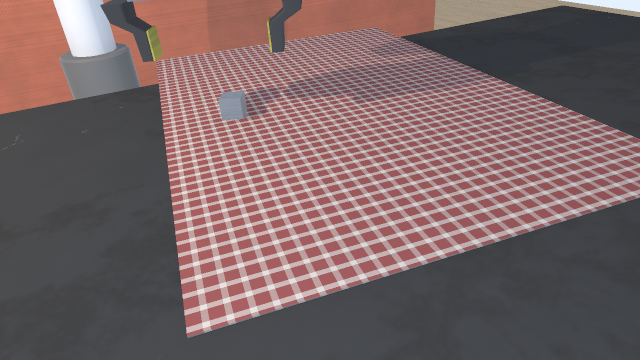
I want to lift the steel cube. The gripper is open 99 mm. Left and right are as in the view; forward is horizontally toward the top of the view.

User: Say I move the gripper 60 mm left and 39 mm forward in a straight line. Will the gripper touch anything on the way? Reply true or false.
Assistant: false
